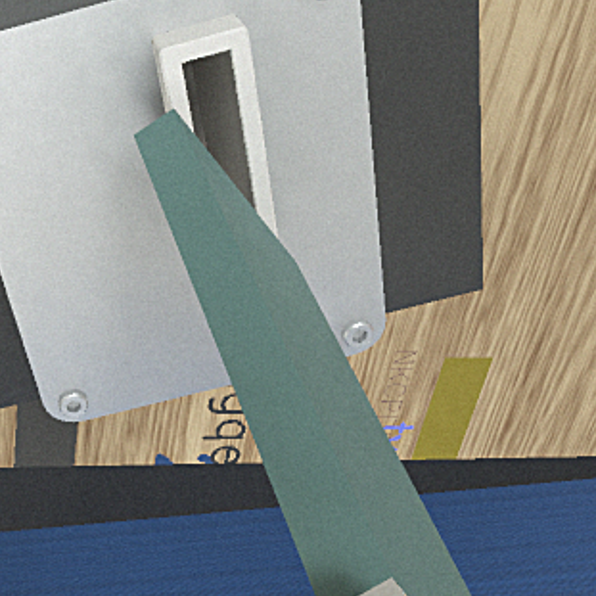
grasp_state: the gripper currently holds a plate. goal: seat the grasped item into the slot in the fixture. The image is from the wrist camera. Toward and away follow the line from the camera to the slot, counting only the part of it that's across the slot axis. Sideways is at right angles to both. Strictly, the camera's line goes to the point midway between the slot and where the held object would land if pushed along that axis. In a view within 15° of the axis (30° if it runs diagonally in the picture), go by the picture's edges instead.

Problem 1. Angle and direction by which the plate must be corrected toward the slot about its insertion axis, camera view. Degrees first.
23° clockwise
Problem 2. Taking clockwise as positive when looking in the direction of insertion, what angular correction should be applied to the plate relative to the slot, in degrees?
23°
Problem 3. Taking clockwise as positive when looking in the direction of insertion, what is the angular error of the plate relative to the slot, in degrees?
-23°
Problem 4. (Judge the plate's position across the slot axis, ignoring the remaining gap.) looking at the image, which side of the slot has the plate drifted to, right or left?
left
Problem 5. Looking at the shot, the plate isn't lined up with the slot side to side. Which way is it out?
Left
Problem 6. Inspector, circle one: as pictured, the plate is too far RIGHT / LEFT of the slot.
Left
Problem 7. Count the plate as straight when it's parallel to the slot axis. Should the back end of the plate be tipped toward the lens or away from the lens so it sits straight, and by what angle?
Toward the lens, 10°
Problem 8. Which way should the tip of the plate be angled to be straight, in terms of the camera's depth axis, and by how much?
Away from the camera, 10°
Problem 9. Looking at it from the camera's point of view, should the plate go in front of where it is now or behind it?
front
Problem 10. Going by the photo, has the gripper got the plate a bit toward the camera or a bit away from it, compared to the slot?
A bit away from the camera, 1.4 mm.
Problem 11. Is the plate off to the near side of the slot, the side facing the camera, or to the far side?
far
